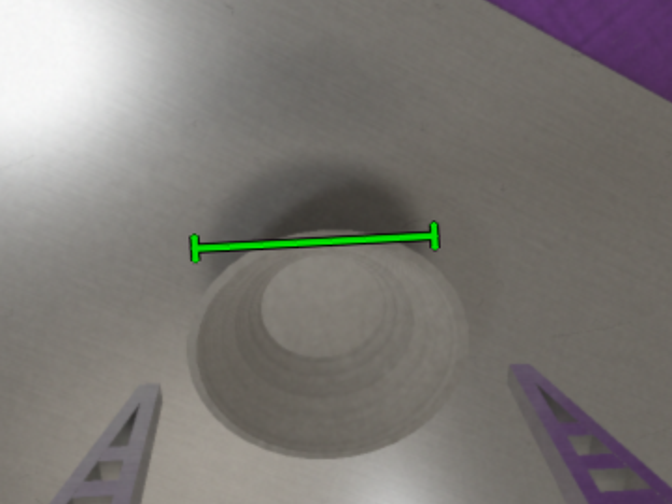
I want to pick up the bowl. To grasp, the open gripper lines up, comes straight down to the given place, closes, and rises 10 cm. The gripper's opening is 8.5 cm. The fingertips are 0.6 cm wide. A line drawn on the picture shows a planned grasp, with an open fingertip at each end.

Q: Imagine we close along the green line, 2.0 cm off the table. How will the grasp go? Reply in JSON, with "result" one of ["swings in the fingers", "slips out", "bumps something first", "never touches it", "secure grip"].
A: {"result": "slips out"}
